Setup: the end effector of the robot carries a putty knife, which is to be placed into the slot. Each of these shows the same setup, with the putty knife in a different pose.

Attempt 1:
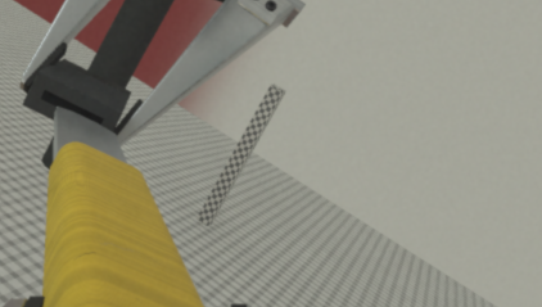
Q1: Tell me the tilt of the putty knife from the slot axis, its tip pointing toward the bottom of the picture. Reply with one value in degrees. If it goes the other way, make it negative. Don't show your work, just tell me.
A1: -1

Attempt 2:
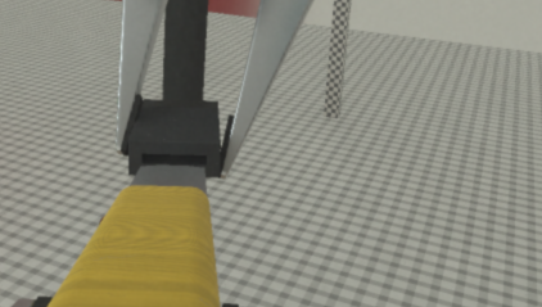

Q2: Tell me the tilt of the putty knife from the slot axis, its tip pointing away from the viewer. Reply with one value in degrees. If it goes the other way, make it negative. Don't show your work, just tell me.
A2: 12

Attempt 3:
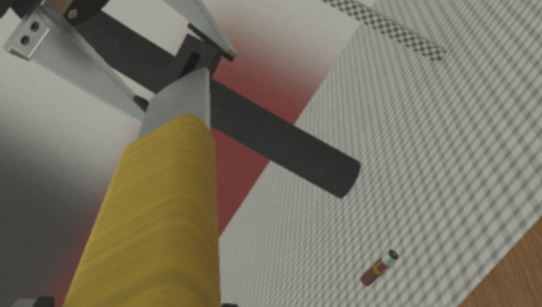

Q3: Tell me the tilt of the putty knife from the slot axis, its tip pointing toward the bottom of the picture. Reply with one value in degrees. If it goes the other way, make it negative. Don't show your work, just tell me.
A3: -14
